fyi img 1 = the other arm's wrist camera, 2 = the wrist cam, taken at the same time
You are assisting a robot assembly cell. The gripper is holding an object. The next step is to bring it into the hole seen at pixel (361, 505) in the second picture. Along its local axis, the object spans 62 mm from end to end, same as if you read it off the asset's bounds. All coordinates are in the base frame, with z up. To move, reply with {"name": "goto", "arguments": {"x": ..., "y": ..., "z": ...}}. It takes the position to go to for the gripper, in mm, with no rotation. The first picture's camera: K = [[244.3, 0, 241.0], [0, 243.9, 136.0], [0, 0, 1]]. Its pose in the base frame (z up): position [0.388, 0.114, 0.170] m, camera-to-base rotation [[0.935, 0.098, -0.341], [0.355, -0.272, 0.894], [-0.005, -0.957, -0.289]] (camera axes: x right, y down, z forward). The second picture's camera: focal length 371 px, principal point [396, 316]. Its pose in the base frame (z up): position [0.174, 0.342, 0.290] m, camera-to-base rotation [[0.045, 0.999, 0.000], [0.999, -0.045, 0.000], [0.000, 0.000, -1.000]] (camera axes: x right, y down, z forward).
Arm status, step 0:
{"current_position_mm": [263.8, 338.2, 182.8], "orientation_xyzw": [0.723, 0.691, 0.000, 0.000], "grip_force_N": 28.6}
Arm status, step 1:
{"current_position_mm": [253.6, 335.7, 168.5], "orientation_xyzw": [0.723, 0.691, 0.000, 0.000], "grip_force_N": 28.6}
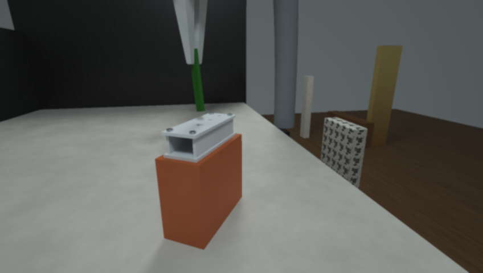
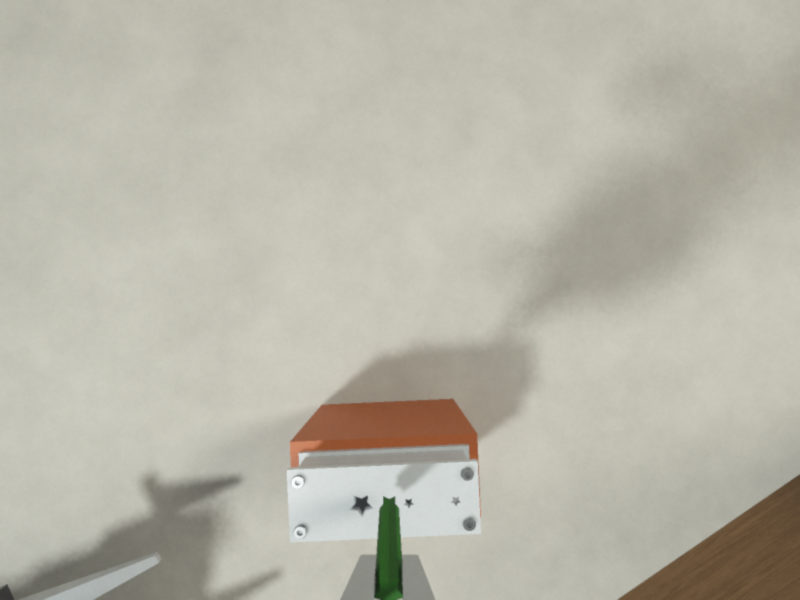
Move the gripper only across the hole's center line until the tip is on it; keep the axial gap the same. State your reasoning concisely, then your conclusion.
Now at [253.6, 335.7, 168.5]
Move by [5.1, -13.8, 0.0]
x: 253.6 + 5.1 = 258.7
y: 335.7 - 13.8 = 321.9
z: 168.5 + 0.0 = 168.5
=> {"name": "goto", "arguments": {"x": 258.7, "y": 321.9, "z": 168.5}}

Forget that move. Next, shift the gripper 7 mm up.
{"name": "goto", "arguments": {"x": 253.6, "y": 335.7, "z": 175.5}}

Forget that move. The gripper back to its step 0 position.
{"name": "goto", "arguments": {"x": 263.8, "y": 338.2, "z": 182.8}}
